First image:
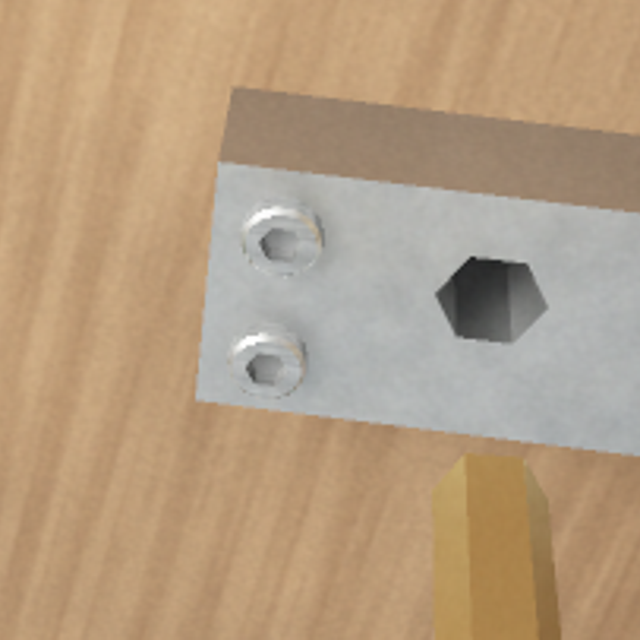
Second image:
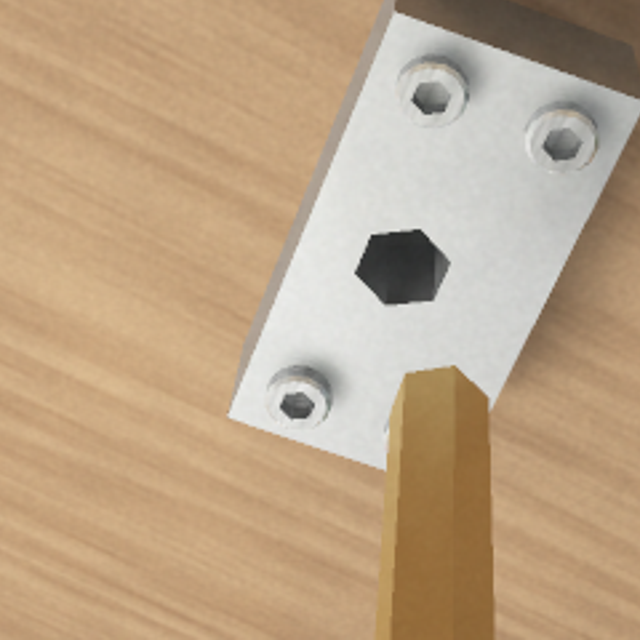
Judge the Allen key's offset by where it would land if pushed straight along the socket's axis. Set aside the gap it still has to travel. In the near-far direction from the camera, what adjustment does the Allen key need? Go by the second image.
Move it nearer the camera.

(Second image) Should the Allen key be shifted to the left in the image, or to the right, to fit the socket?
It should be shifted to the left.

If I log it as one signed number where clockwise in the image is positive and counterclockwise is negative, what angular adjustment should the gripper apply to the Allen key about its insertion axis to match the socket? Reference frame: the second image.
4°
